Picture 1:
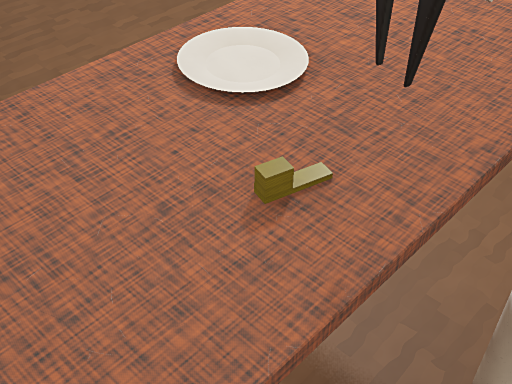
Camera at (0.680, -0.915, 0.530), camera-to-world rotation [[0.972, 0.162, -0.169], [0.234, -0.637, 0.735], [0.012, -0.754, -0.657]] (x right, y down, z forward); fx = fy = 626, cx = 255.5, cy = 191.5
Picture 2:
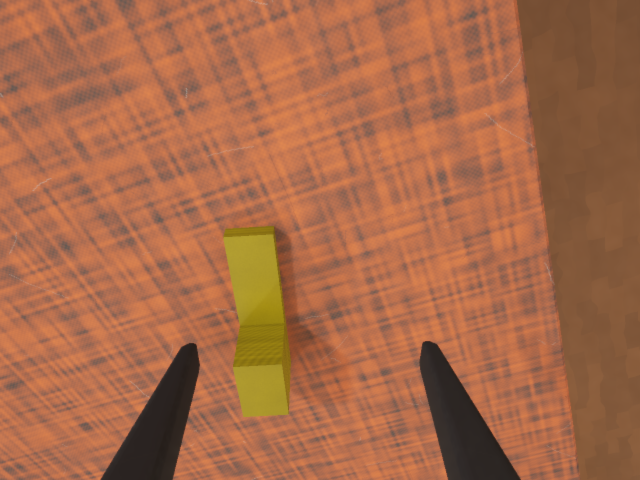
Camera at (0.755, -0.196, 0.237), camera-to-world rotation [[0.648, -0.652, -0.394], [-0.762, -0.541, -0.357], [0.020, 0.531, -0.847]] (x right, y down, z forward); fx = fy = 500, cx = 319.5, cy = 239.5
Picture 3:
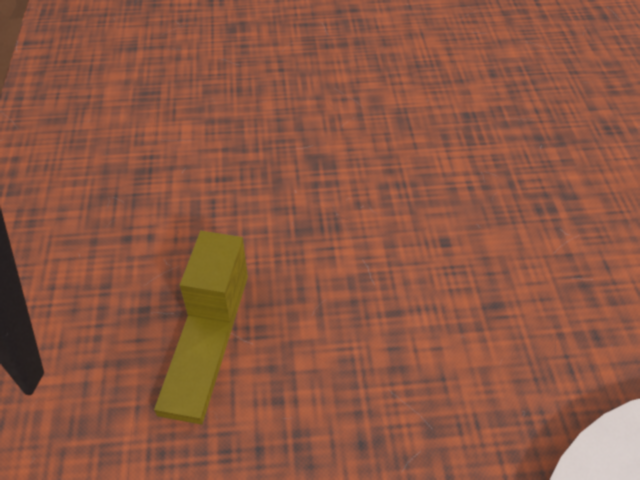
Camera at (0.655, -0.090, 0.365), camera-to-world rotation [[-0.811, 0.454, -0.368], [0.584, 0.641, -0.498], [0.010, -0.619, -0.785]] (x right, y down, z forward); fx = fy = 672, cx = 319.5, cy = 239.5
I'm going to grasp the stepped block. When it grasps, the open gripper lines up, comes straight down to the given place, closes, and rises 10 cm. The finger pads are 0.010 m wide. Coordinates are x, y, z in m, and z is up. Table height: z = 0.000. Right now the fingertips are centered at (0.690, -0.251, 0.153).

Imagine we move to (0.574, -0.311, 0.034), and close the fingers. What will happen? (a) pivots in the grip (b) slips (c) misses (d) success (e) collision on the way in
d
